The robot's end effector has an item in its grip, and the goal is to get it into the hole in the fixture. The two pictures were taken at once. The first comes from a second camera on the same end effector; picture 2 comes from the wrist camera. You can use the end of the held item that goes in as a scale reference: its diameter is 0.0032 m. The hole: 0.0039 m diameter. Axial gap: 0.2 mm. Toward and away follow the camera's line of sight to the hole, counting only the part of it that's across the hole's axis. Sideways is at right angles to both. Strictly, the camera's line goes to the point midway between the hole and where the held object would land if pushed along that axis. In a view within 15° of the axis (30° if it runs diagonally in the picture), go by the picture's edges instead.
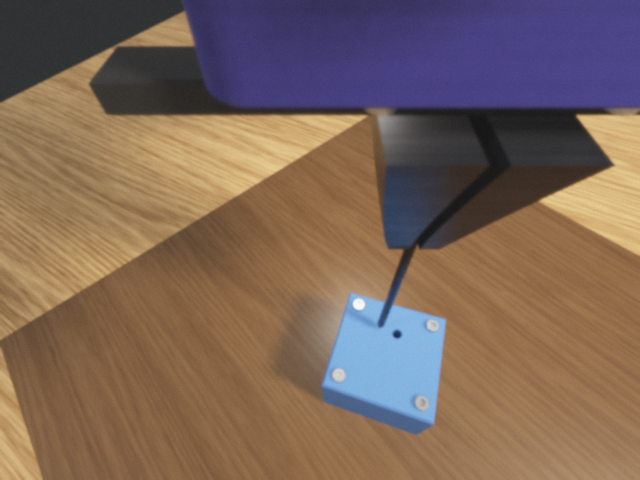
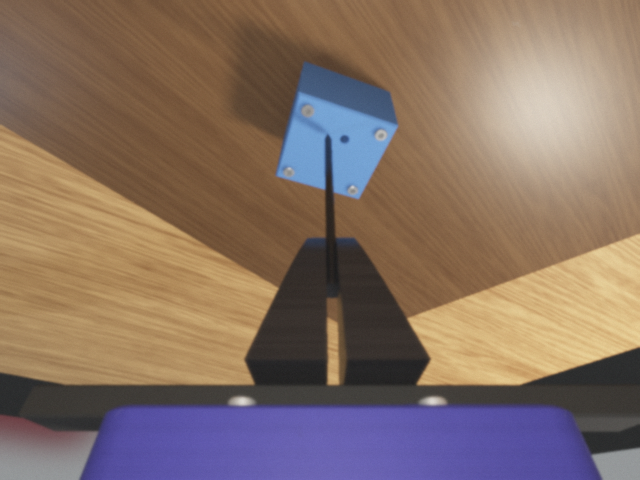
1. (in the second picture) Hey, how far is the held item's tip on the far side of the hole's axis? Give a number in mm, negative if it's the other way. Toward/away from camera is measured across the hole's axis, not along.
-3
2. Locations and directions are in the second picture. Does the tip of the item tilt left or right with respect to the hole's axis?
Left
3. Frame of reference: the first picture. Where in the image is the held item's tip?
[379, 327]
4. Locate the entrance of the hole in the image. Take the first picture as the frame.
[397, 333]
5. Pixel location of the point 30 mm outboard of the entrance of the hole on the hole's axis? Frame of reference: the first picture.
[410, 302]
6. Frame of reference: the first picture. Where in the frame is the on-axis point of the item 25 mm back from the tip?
[389, 302]
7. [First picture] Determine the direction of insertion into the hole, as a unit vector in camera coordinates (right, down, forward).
[0.03, 0.59, 0.81]
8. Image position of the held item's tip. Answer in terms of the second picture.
[327, 134]
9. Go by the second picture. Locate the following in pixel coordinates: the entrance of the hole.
[344, 139]
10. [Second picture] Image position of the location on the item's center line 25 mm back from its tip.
[328, 168]
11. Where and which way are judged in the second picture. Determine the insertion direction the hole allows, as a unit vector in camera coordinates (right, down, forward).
[0.04, -0.74, 0.68]
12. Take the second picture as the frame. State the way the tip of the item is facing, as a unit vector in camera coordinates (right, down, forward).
[0.00, -0.74, 0.68]
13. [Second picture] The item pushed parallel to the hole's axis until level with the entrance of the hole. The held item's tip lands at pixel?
[327, 133]
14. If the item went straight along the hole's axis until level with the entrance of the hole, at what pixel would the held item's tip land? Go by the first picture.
[379, 328]
